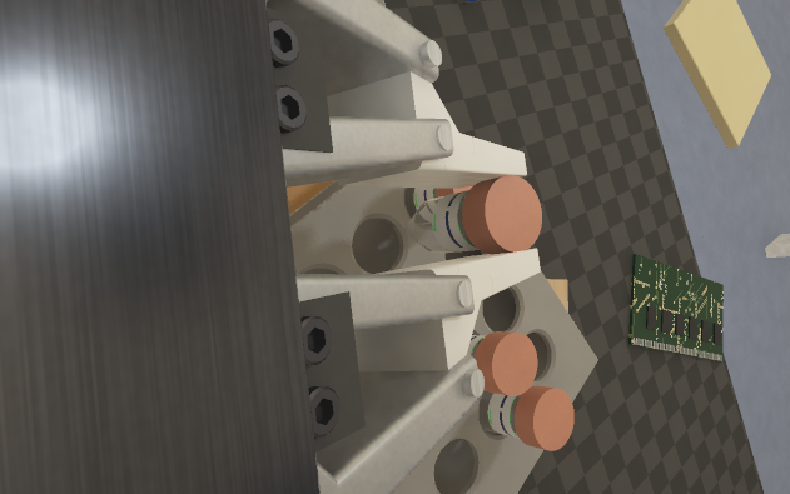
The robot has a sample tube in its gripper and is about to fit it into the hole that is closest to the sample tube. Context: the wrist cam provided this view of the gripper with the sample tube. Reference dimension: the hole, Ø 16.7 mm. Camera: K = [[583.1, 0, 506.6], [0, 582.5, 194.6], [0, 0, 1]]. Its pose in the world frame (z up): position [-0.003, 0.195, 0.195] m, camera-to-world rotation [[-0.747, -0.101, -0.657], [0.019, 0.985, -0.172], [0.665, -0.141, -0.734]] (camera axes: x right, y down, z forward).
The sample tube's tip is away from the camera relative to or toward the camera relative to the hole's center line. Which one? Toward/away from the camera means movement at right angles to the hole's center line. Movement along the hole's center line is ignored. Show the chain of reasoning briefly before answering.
Tip at (410, 230), hole at (380, 245)
Gap along the axis ≈ 11.9 mm
Pushed straight in, it lands at (388, 234)
Its miss has a component of 9.7 px away from the camera
Scale that way ≈ 3.05 px/mm
Offset = 9.7 / 3.05 = 3.2 mm
Answer: away

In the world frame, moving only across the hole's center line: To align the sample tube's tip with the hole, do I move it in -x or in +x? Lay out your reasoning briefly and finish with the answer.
Move down in the image ≈ 2.9 mm, along [-0.19, 0.98, 0.00]
Move away from the camera ≈ -3.2 mm, along [-0.98, -0.19, 0.00]
x: 2.9 × -0.19 + -3.2 × -0.98 = 2.6 mm
Answer: +x

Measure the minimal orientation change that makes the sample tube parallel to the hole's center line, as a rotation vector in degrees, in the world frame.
[0, 0, 0]

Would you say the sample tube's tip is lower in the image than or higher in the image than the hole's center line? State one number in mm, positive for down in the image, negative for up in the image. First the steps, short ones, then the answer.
Tip at (410, 230), hole at (380, 245)
Gap along the axis ≈ 11.9 mm
Pushed straight in, it lands at (388, 234)
Its miss has a component of 9.9 px up in the image
Scale that way ≈ 3.45 px/mm
Offset = 9.9 / 3.45 = 2.9 mm
Answer: -2.9

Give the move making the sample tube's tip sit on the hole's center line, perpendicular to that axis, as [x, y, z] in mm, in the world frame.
[2.6, 3.4, 0.0]
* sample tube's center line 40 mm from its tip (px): (507, 214)
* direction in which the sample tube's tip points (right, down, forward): [-0.67, 0.13, 0.73]
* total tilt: 1°
